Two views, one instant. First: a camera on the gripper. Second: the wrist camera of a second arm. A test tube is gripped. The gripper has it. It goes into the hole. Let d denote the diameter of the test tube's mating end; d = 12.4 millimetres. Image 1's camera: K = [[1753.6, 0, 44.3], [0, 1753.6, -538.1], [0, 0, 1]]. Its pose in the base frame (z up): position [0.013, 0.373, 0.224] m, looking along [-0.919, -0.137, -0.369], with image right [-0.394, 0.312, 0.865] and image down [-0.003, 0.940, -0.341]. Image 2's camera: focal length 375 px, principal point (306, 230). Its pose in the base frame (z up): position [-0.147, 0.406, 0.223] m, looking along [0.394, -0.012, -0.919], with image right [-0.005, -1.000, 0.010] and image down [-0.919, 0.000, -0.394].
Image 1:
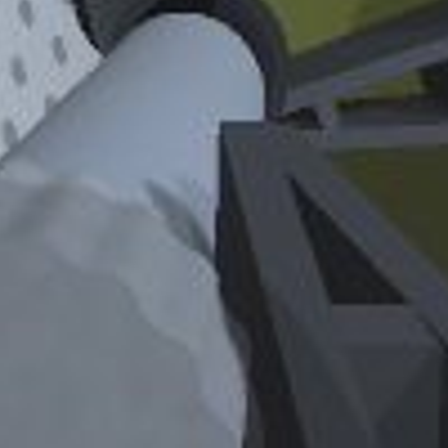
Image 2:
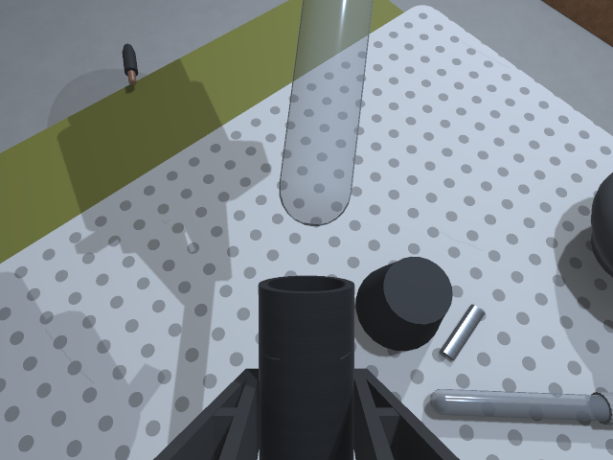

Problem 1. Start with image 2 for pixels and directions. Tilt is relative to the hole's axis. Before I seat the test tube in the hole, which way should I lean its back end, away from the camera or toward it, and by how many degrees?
Toward the camera, by 7 degrees.

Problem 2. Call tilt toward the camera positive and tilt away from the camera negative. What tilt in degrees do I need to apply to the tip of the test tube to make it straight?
-7°

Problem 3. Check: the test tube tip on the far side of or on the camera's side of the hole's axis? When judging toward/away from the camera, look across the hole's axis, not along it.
far side

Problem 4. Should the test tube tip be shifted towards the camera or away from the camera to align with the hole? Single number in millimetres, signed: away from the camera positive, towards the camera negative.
-1.7

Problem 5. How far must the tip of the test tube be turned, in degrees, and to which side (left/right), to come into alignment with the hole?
7 degrees, right
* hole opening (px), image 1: (199, 66)
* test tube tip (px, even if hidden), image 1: (188, 87)
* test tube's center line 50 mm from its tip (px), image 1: (131, 199)
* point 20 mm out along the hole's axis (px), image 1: (227, 117)
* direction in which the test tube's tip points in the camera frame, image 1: [0.14, 0.22, 0.96]
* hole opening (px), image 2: (306, 283)
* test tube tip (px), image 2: (310, 225)
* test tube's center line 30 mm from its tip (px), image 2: (331, 57)
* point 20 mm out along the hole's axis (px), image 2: (306, 161)
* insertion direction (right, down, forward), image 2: [0.00, 1.00, 0.04]
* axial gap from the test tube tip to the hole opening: 9.6 mm
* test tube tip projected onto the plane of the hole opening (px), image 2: (310, 281)
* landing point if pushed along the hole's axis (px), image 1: (177, 64)

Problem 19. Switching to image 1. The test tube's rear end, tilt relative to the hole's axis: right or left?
left

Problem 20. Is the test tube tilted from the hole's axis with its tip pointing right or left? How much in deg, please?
right, 9 degrees

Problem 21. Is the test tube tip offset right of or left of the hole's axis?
left

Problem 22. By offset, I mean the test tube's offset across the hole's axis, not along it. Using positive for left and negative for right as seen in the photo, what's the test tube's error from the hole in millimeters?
+1.9 mm

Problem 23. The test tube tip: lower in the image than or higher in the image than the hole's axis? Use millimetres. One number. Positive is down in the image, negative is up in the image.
-0.2
